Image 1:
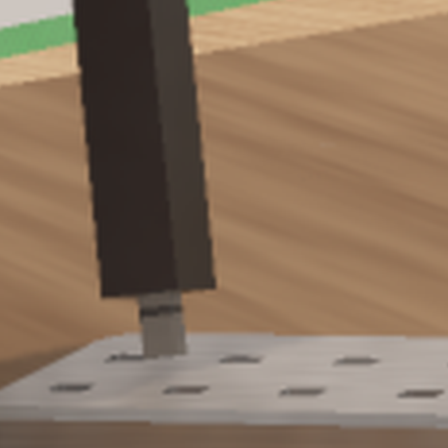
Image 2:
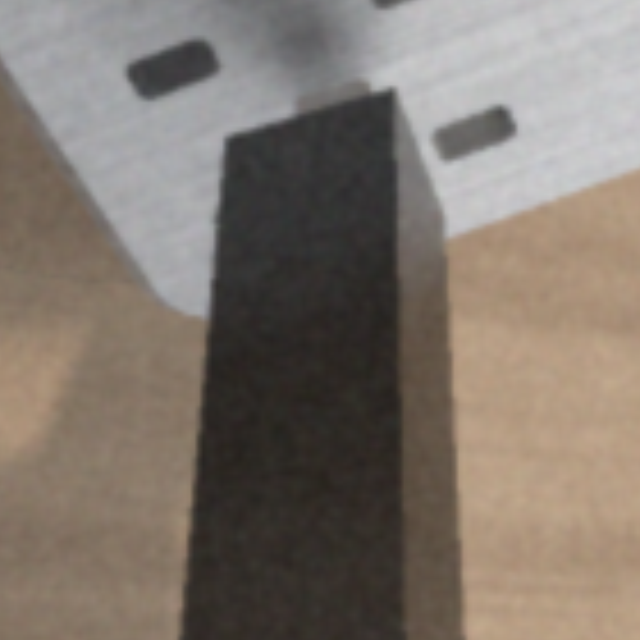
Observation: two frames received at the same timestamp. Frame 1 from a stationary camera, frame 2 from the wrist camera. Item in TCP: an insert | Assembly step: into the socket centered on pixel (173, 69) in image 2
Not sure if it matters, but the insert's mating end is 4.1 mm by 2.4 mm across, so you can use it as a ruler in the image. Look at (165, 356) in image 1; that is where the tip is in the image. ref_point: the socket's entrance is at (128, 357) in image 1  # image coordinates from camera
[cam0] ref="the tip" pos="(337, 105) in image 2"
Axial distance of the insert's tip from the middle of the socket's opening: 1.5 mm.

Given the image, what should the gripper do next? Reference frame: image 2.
Swing the insert's rear end 10° right and 12° to the far side, pivoting on its tip. Move the insert 7.6 mm left and 3.5 mm to the near side. Then push it straight in.
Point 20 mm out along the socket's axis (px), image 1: (107, 162)
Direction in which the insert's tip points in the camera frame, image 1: [0.11, 0.99, -0.04]
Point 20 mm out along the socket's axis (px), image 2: (237, 379)
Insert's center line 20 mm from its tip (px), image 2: (333, 360)
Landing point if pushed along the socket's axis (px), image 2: (332, 85)
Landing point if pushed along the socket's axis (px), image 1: (167, 370)
